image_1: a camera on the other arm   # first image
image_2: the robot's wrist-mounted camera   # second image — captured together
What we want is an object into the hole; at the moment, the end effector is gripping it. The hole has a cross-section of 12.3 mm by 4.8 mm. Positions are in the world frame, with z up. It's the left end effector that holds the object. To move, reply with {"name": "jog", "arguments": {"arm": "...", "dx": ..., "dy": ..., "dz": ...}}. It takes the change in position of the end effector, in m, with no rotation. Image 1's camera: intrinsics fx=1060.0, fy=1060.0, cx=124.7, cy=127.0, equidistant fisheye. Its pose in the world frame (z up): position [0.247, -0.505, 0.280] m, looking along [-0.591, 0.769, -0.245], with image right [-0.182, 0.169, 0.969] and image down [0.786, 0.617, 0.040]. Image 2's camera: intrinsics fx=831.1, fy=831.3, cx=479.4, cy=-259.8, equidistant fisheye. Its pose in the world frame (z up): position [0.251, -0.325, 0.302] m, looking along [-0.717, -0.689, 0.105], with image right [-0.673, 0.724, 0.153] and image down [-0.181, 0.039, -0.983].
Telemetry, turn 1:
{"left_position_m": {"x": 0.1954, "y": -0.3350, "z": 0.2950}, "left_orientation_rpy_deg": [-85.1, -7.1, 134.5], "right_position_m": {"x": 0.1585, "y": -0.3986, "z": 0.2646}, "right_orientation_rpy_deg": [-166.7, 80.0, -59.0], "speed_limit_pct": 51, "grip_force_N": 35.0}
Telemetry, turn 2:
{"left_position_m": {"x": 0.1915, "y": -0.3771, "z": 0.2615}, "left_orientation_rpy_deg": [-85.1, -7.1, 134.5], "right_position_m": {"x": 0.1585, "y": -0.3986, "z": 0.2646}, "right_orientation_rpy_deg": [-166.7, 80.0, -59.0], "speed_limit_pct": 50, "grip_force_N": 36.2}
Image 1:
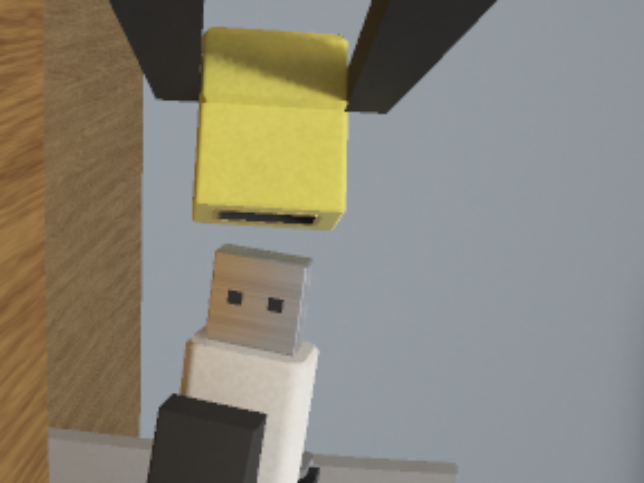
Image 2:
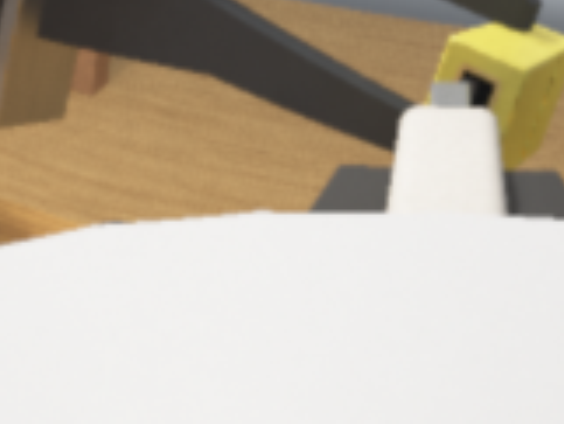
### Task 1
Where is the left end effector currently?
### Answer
{"x": 0.1915, "y": -0.3771, "z": 0.2615}

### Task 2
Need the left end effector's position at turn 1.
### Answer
{"x": 0.1954, "y": -0.3350, "z": 0.2950}

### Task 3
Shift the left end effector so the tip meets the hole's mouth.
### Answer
{"name": "jog", "arguments": {"arm": "left", "dx": -0.0044, "dy": -0.0016, "dz": -0.0002}}

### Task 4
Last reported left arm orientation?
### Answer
[-85.1, -7.1, 134.5]
